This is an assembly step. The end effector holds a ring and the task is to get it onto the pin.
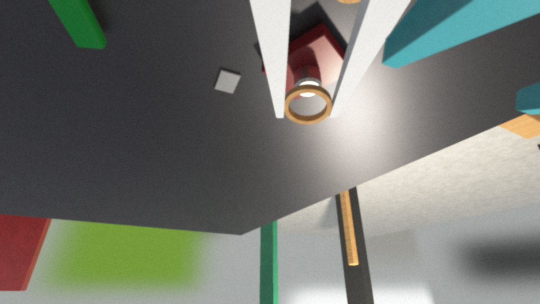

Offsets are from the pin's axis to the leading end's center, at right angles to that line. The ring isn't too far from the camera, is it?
No, it isn't.

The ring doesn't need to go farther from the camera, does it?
Yes, it does.

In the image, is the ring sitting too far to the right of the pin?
No

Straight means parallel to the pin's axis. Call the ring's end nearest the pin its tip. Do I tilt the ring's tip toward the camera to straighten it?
Yes.

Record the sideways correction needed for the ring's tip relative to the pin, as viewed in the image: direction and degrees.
Left, 3°
